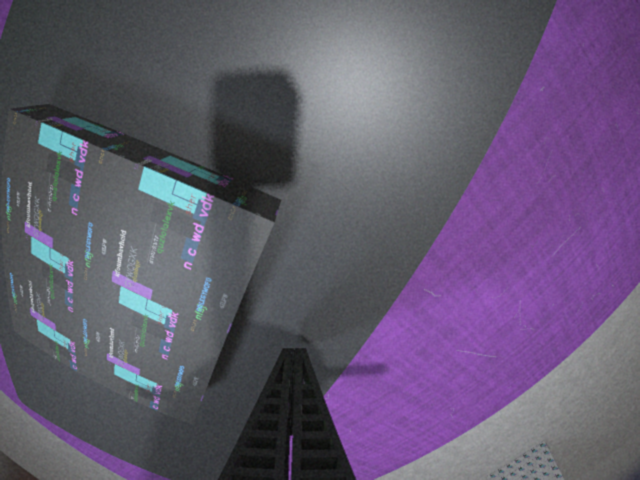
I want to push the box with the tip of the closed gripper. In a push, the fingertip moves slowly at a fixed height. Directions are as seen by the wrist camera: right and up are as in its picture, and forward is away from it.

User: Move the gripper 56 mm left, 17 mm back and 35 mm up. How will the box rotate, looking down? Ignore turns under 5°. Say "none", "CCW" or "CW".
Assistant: CCW

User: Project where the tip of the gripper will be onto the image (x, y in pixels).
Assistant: (168, 288)

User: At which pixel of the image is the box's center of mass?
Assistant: (106, 281)

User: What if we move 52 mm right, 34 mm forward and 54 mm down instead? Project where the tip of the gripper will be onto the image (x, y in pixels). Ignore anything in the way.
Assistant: (382, 413)

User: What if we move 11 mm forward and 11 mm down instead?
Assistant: (296, 368)
